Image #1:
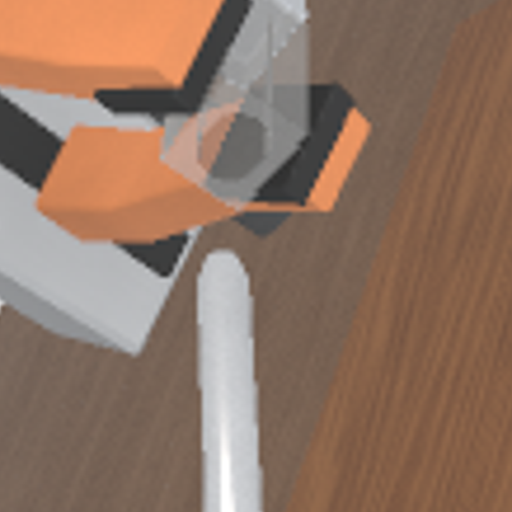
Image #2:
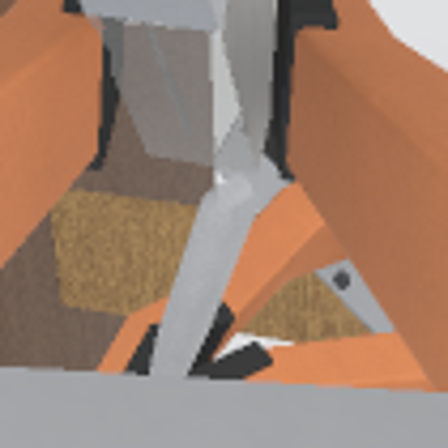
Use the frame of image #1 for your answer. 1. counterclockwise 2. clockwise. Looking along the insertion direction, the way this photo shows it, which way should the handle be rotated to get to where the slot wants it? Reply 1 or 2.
2

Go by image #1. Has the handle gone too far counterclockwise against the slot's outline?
Yes

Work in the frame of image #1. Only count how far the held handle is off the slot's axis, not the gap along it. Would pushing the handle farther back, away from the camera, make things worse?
Yes

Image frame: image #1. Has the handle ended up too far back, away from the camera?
Yes

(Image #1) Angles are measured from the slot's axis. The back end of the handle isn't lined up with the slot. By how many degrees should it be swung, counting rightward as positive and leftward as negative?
-5°

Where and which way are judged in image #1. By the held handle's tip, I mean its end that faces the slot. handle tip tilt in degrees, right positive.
-5

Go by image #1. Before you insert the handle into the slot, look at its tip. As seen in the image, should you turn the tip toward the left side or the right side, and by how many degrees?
The right side, 5 degrees

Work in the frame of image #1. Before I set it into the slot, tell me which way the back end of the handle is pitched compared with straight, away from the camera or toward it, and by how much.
Away from the camera by 21°
